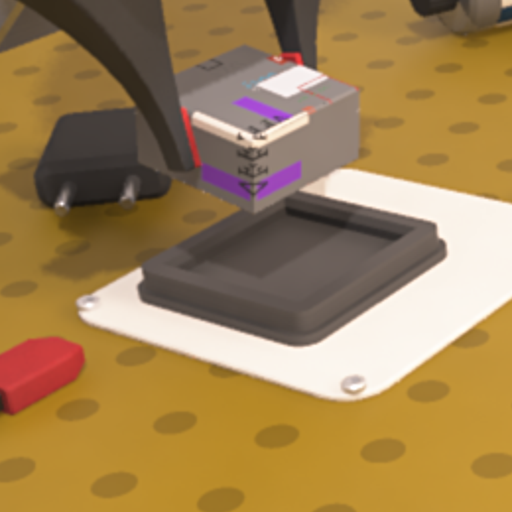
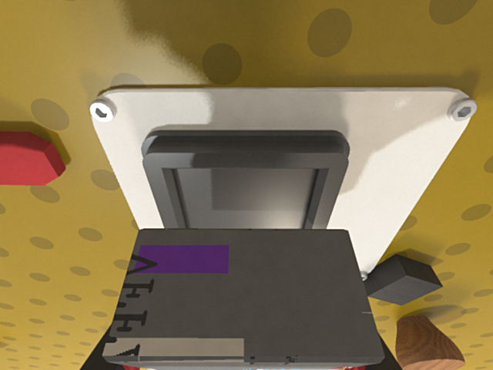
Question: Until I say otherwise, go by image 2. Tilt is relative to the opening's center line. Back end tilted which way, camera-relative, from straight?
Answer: Away from the camera.
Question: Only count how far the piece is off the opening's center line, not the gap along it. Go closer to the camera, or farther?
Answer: Farther.
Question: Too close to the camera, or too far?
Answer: Too close.
